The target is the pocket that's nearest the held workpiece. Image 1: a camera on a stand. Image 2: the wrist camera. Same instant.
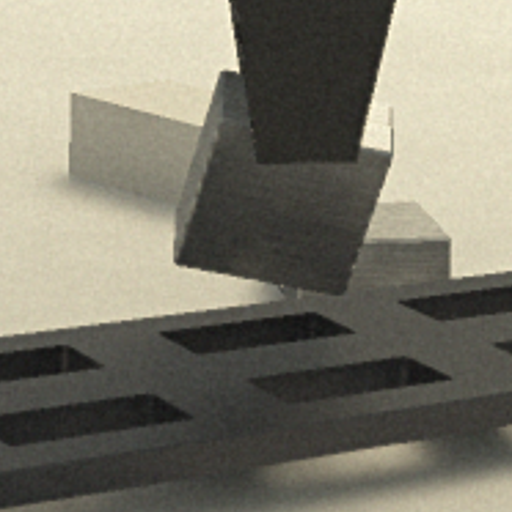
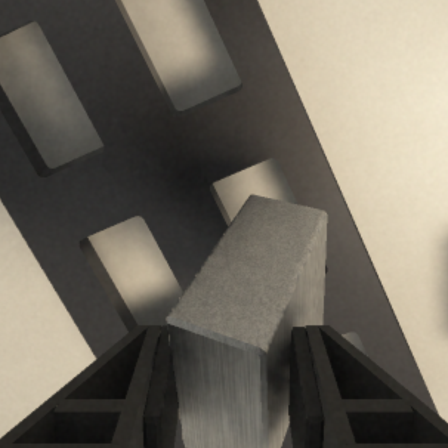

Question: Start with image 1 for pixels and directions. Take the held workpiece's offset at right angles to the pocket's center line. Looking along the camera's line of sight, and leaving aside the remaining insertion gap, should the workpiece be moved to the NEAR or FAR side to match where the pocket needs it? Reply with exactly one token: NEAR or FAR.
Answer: NEAR
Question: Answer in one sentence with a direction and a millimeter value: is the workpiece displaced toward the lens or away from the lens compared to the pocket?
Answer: It is displaced 2.5 mm away from the lens.
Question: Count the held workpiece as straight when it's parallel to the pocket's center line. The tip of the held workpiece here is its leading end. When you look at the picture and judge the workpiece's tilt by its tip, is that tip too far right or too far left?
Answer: The tip is too far left.
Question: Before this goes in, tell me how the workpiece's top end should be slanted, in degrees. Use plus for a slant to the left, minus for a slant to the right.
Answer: +14°
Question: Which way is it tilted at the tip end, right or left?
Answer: left
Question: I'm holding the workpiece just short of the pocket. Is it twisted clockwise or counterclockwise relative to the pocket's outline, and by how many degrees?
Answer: Clockwise, 25 degrees.
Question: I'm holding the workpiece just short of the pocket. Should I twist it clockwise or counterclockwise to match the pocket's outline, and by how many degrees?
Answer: Counterclockwise, 25 degrees.
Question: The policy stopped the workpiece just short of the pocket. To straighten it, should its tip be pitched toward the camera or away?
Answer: Its tip should be pitched toward the camera.
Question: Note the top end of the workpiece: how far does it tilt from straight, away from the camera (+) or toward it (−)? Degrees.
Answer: -24°
